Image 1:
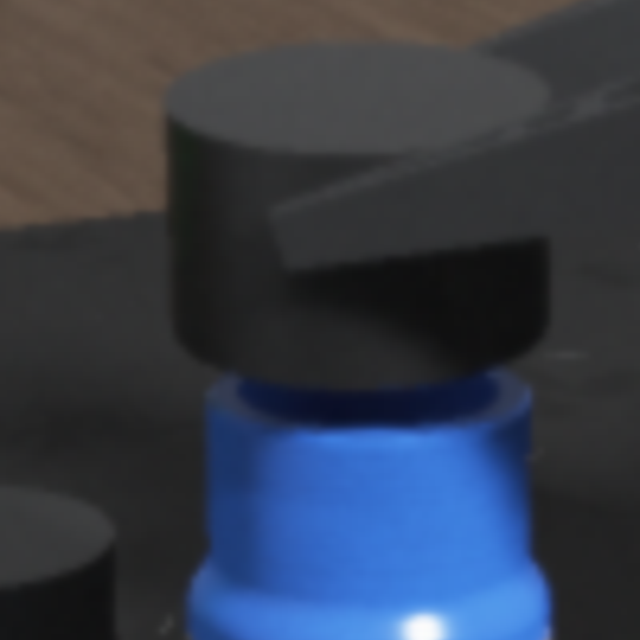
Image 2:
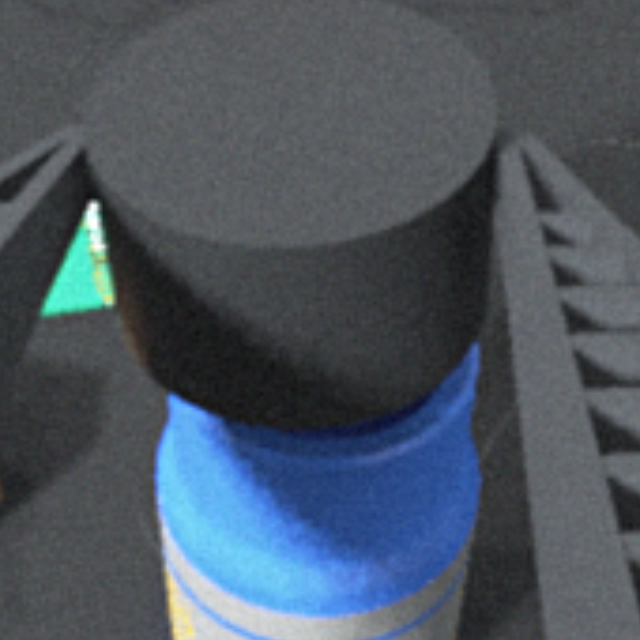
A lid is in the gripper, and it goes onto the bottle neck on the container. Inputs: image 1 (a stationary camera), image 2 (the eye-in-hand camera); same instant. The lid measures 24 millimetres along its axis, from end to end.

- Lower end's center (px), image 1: (360, 324)
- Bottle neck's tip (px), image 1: (369, 389)
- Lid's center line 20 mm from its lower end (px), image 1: (357, 132)
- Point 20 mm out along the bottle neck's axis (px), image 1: (369, 197)
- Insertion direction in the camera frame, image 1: [-0.02, 0.94, 0.35]
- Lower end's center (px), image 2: (301, 288)
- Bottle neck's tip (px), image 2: (323, 341)
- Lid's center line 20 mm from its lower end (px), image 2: (291, 136)
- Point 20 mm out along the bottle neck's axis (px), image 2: (328, 201)
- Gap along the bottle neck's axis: 7.5 mm
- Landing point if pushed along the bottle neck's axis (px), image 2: (300, 338)
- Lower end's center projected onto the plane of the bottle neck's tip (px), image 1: (360, 396)
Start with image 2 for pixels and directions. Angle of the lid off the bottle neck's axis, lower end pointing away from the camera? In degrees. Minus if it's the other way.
-0.2
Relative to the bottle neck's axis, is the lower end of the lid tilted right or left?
Right
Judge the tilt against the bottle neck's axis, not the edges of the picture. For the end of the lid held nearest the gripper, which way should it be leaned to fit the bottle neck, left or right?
right
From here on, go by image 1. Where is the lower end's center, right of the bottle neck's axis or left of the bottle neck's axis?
Left
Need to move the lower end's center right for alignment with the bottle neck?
Yes
